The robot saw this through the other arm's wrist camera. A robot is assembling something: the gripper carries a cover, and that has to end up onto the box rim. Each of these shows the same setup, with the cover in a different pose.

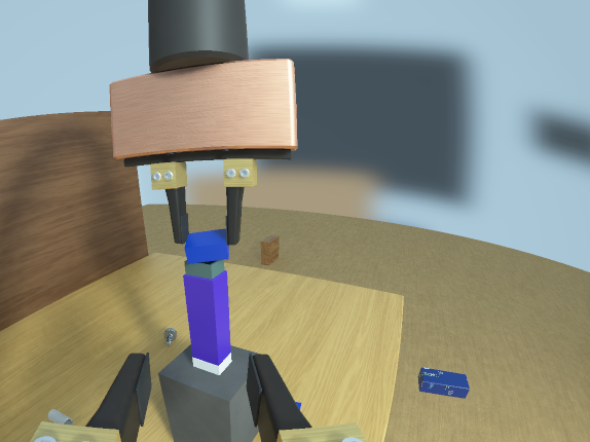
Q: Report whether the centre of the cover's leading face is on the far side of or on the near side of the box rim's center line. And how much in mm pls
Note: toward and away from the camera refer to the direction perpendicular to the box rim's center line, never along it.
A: far side, 1.4 mm
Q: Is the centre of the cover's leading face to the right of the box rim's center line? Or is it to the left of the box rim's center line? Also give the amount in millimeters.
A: right, 4.0 mm
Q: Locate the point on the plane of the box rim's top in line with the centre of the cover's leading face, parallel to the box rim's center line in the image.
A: (209, 258)

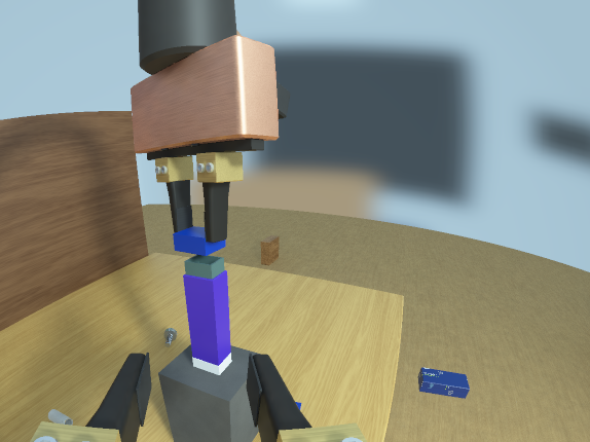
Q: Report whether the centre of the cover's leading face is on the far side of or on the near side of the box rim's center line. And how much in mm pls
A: far side, 2.0 mm
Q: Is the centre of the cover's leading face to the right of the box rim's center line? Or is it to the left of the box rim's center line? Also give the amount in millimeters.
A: left, 2.0 mm
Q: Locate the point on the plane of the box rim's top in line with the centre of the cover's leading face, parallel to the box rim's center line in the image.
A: (200, 258)

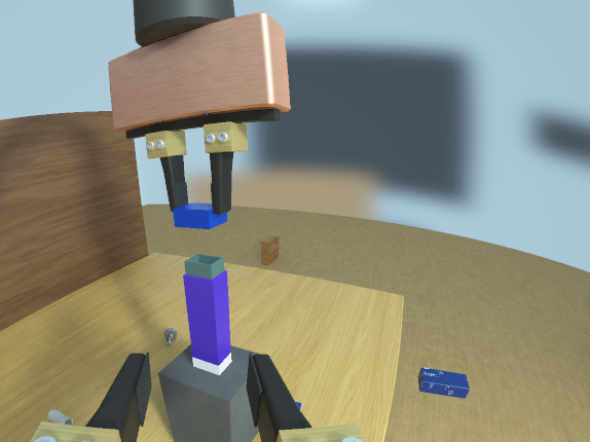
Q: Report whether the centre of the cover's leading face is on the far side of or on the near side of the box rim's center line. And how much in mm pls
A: 0.0 mm
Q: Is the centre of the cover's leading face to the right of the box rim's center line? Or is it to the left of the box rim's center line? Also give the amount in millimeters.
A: 0.0 mm
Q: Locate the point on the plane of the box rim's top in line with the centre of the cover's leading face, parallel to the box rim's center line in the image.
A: (204, 259)

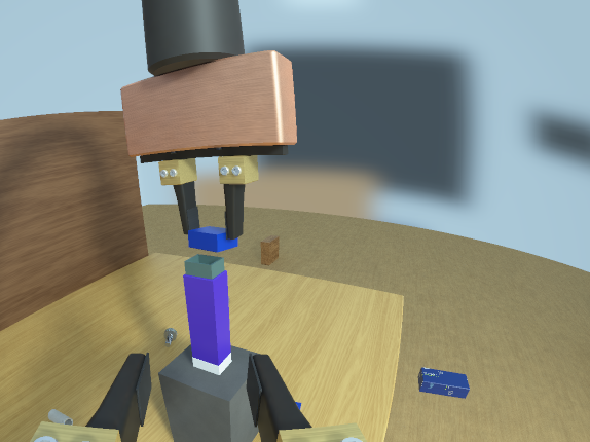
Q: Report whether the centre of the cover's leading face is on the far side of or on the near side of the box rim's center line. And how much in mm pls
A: far side, 11.0 mm
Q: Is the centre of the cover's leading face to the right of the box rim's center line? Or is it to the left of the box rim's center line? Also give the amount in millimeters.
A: right, 6.9 mm
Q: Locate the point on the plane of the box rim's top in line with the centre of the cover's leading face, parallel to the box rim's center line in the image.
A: (213, 253)

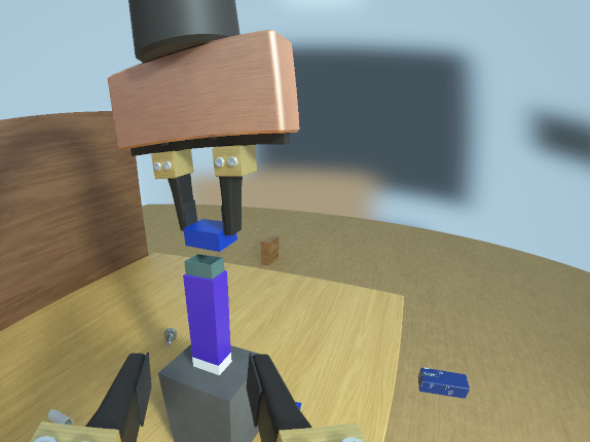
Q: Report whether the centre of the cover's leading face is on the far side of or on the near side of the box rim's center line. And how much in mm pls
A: near side, 0.8 mm
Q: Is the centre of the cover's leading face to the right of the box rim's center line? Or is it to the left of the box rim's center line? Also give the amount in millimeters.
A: right, 5.8 mm
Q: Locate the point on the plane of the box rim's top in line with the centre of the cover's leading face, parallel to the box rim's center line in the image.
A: (212, 259)

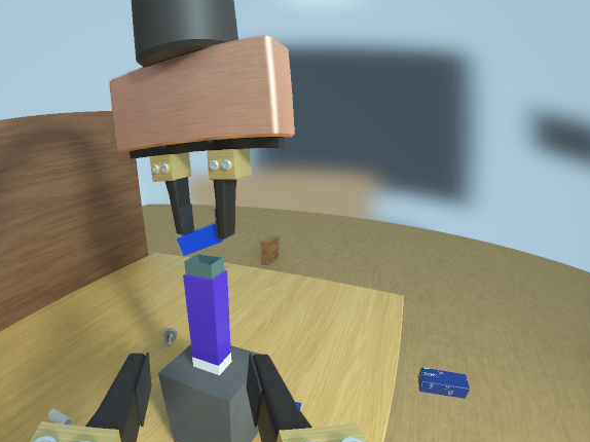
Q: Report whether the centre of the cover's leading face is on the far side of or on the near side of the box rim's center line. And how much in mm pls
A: near side, 0.6 mm
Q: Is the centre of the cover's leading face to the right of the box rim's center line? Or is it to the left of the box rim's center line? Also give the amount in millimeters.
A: right, 2.0 mm
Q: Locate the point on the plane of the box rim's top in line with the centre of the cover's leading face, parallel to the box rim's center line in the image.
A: (207, 259)

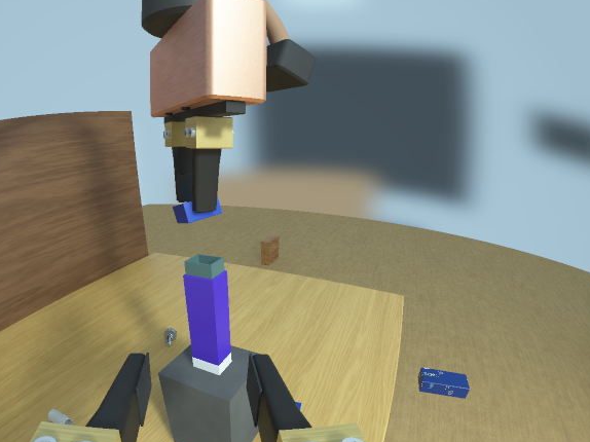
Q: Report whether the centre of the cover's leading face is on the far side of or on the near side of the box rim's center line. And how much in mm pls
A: near side, 4.5 mm
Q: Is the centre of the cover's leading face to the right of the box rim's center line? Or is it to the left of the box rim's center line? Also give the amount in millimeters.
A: left, 1.3 mm
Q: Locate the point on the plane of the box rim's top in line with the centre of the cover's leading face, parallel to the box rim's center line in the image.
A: (202, 261)

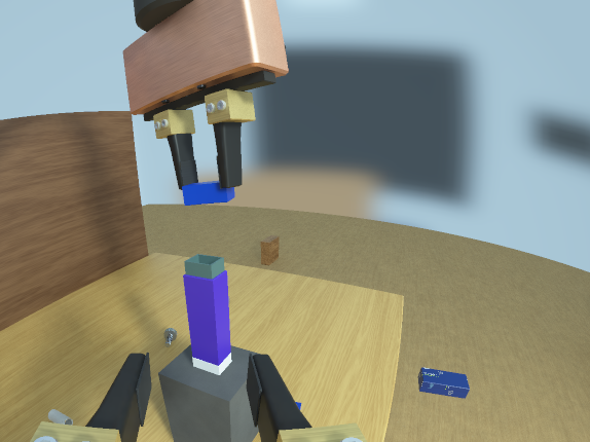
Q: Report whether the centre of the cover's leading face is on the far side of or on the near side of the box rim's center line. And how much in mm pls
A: near side, 4.7 mm
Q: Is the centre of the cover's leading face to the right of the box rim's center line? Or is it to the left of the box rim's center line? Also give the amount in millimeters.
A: right, 7.1 mm
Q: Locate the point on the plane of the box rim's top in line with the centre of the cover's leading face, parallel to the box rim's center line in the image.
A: (214, 260)
